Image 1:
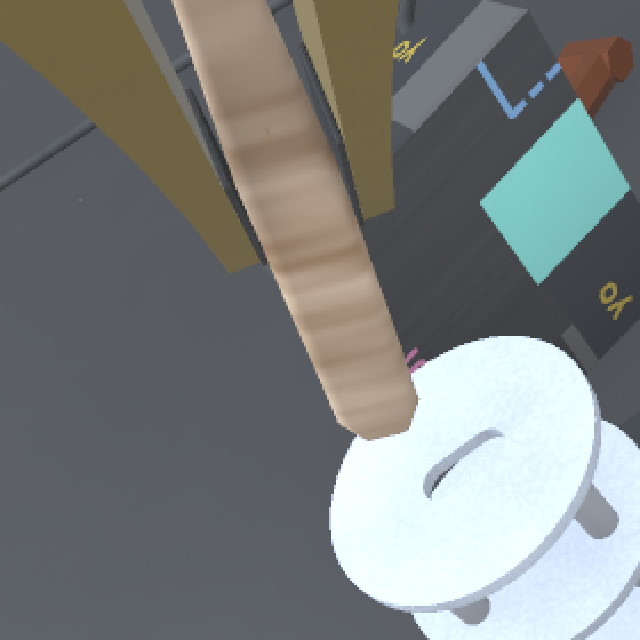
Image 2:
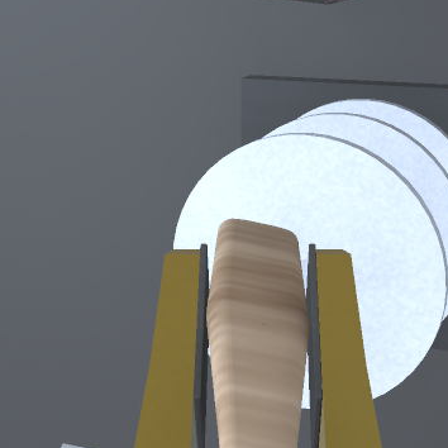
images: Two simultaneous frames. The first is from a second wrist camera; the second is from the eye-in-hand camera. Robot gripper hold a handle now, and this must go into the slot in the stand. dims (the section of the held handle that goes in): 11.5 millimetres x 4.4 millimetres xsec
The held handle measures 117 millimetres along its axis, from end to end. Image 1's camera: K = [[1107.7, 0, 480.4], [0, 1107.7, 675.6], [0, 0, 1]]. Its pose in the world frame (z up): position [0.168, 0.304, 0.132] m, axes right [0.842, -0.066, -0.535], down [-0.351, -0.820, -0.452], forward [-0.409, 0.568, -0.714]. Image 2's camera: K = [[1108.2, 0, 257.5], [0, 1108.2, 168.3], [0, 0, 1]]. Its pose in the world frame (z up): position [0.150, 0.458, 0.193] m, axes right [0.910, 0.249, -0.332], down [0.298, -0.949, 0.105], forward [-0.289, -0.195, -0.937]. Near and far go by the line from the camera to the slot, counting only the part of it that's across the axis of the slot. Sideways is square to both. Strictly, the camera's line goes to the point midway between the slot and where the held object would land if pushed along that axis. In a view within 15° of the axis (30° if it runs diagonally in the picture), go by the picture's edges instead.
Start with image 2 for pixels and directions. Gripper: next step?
Tilt the handle's tail end 19° to the left, pivoting on its leading end. Twist it 12° anticlockwise, as seen from its tail end. Move the handle 6.4 mm to the right and 8.5 mm toward the bottom of the picture. Then push it straight in.
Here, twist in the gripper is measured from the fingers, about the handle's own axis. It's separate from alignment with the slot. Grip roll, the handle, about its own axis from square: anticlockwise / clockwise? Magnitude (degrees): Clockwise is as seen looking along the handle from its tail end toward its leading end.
clockwise, 12°
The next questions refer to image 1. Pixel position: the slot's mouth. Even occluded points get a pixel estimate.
(463, 464)
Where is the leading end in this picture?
(386, 430)
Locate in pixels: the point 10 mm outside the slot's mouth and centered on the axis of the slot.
(422, 423)
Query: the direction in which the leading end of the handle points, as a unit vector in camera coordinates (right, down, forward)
[0.21, 0.55, 0.81]
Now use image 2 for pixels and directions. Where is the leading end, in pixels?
(258, 231)
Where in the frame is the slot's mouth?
(311, 281)
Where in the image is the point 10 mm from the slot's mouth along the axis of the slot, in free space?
(291, 302)
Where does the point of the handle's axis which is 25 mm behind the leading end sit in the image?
(258, 284)
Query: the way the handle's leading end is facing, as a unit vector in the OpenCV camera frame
[0.00, -0.20, 0.98]
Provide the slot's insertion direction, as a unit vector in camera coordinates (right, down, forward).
[0.33, -0.20, 0.92]
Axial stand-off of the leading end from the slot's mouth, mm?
5.6 mm
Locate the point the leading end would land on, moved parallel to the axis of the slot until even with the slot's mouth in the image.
(270, 221)
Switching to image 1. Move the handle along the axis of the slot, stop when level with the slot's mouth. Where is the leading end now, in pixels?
(409, 452)
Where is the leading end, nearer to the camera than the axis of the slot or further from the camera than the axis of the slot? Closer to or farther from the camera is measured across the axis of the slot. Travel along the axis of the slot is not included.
further
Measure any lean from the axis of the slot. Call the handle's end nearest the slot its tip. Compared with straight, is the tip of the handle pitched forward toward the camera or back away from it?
The tip is pitched back away from the camera.
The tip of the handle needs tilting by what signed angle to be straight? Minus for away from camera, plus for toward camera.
+4°
